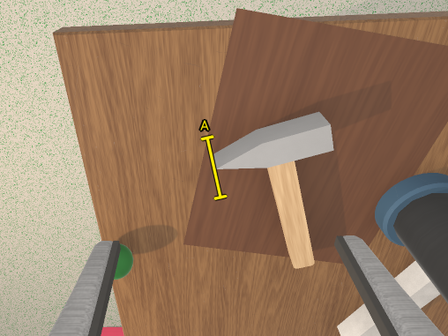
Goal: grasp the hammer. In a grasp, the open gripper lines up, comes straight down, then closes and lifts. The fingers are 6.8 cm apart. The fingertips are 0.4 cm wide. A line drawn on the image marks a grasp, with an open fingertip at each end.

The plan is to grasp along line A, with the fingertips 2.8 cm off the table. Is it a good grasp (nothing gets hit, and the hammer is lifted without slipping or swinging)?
No.
